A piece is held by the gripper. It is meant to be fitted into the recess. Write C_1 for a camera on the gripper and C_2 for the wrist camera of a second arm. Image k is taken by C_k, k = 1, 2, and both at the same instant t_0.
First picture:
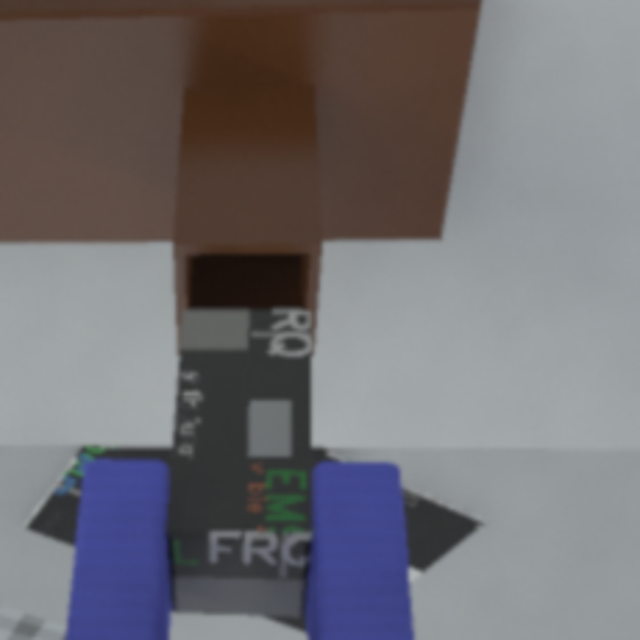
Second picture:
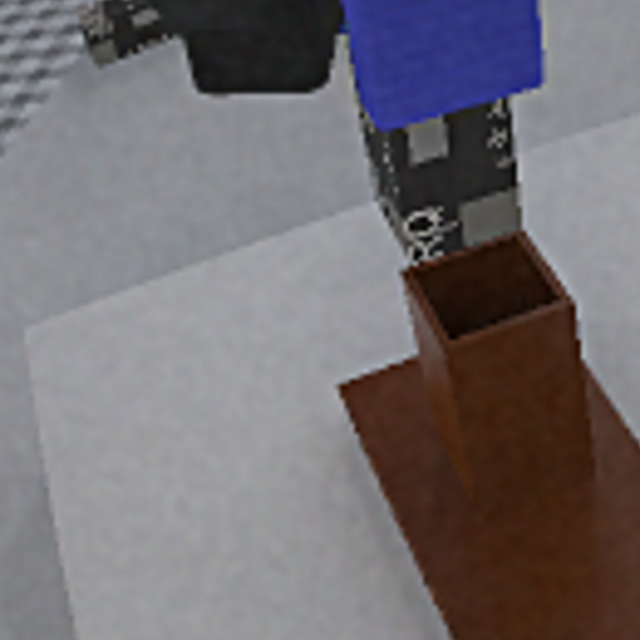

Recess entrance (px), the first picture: (246, 302)
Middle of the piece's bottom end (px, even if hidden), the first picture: (245, 352)
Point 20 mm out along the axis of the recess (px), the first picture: (245, 411)
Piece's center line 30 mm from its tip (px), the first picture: (239, 547)
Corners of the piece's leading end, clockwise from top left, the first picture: (189, 310), (303, 311), (298, 391), (192, 389)
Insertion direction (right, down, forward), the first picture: [0.06, -0.79, 0.61]
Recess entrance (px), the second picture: (484, 286)
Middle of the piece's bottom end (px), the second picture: (448, 218)
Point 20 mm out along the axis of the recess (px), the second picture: (463, 166)
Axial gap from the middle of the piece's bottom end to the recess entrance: 13 mm
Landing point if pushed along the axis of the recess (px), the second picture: (462, 294)
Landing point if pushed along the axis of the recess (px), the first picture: (246, 283)
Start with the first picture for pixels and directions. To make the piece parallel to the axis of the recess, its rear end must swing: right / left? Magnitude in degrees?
Right, 1°
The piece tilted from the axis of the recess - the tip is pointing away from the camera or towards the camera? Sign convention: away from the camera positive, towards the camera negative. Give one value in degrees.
-1
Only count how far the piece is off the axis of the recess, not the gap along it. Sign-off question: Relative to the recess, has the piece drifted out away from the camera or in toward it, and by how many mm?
In toward the camera, 3 mm
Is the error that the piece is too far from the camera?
No
